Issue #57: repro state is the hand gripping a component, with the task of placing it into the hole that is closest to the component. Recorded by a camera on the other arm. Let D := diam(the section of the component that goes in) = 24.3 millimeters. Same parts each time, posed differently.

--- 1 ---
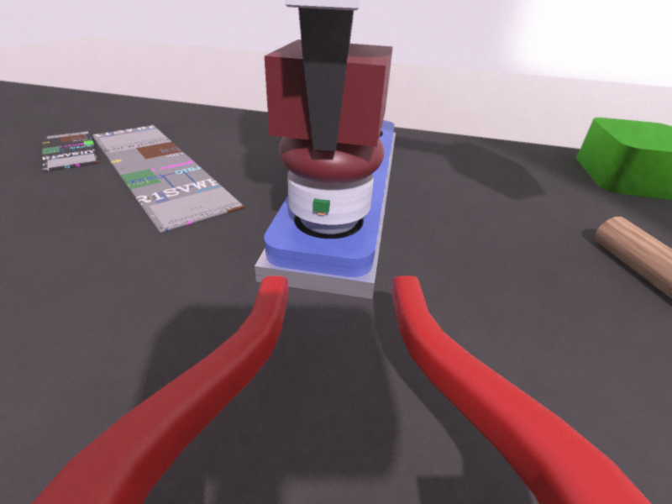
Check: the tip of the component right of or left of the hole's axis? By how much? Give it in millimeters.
0 mm

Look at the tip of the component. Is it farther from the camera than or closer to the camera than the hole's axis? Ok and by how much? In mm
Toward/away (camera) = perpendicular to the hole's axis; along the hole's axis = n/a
1 mm farther

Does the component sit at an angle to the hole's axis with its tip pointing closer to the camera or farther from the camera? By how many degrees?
0.2° farther
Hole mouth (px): (328, 219)
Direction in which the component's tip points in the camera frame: [-0.04, 0.80, 0.59]

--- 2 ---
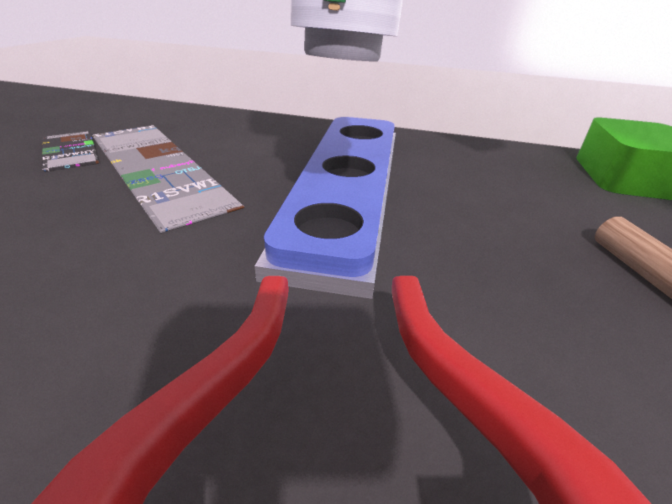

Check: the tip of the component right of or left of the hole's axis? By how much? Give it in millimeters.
3 mm right

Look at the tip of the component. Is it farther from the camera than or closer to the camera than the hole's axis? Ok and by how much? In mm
0 mm

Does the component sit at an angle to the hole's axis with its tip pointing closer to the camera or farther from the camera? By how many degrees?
6.4° closer
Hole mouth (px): (328, 219)
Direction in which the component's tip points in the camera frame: [-0.09, 0.86, 0.49]

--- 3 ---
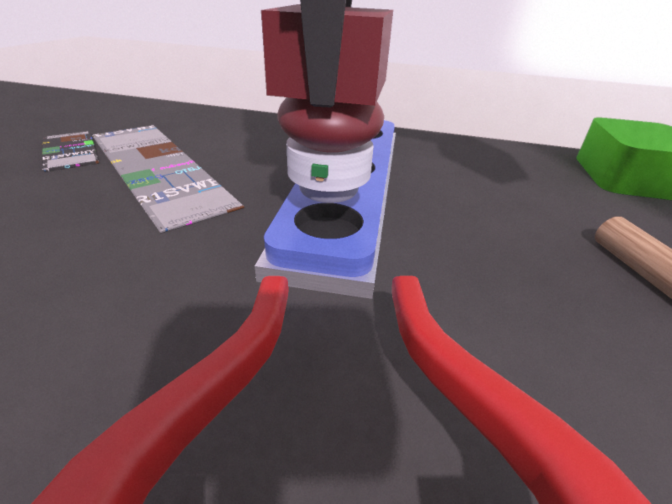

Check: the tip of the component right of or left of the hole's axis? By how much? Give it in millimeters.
0 mm

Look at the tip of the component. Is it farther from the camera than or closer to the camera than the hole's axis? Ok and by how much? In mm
6 mm farther

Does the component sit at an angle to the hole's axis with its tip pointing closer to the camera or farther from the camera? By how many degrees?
0.0°
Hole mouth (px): (328, 219)
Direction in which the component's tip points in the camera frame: [-0.04, 0.81, 0.59]

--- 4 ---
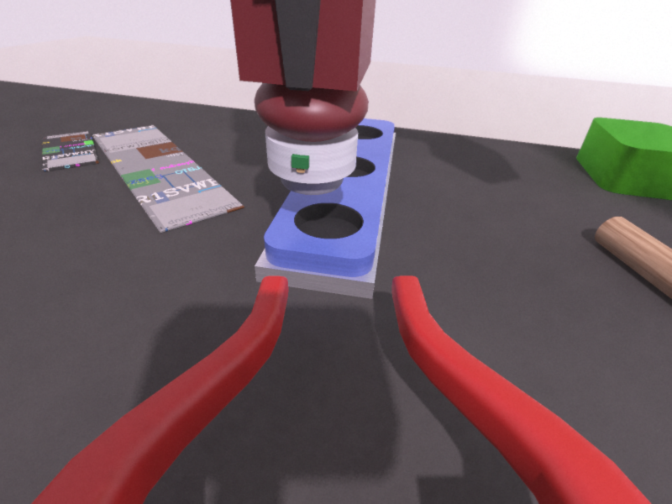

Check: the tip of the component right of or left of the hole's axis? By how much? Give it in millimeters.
7 mm left

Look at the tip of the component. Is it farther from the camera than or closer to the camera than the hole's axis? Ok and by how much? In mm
1 mm farther

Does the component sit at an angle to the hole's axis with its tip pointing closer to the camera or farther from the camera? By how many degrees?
2.3° farther
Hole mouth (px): (328, 219)
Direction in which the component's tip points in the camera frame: [-0.04, 0.78, 0.62]

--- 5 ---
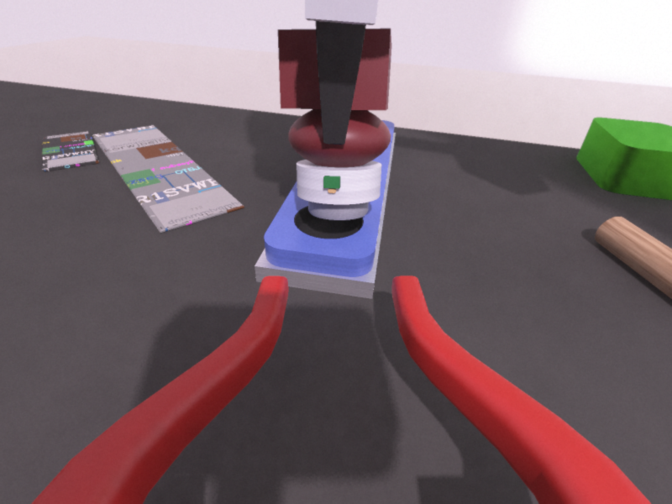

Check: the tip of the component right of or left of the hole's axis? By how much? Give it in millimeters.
4 mm right

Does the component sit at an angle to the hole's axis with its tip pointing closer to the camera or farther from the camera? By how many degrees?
14.3° closer
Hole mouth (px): (328, 219)
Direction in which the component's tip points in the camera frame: [-0.02, 0.93, 0.37]

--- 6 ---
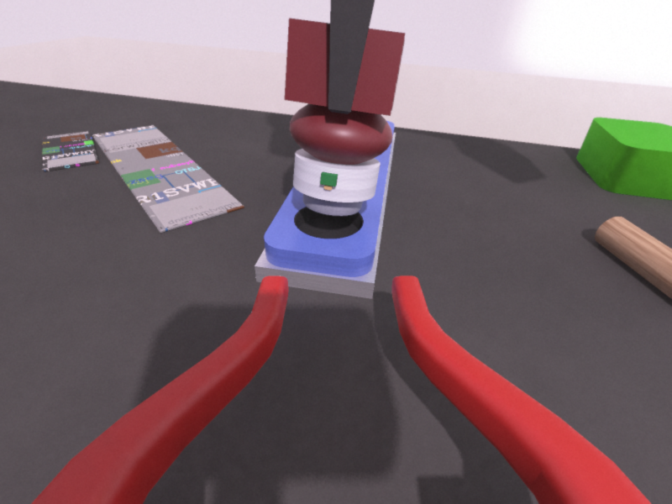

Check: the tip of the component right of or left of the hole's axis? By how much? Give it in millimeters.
1 mm right

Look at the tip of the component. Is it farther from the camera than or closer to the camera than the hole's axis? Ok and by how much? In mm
2 mm farther

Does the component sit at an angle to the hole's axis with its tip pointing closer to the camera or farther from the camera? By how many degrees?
8.8° closer
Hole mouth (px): (328, 219)
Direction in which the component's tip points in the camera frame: [-0.12, 0.88, 0.46]

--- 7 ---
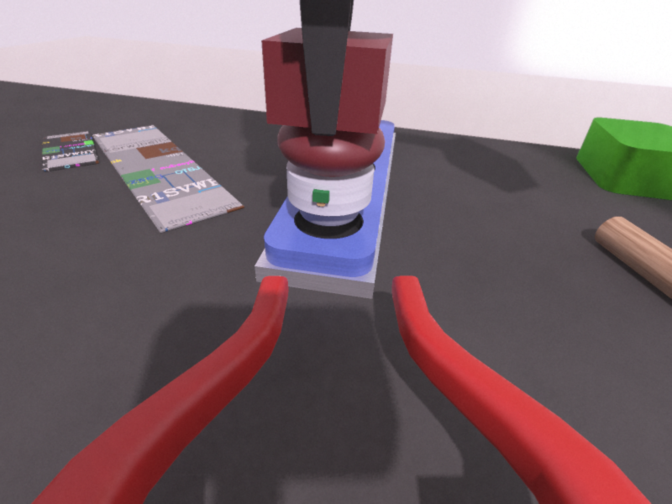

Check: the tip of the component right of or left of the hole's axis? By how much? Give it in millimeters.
0 mm

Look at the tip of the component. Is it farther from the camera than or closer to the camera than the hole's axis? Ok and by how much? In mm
0 mm

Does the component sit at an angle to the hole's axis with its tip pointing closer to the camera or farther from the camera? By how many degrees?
0.0°
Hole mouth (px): (328, 219)
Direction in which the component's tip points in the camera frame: [-0.04, 0.81, 0.59]

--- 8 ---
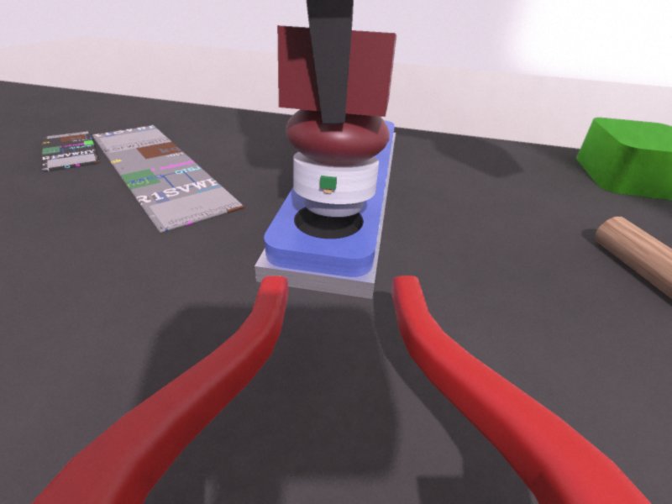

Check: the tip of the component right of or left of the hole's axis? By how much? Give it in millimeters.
2 mm right

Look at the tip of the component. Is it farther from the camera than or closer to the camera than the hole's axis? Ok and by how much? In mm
3 mm farther

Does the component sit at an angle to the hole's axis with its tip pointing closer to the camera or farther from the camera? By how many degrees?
6.5° closer
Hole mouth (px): (328, 219)
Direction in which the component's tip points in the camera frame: [-0.06, 0.87, 0.49]
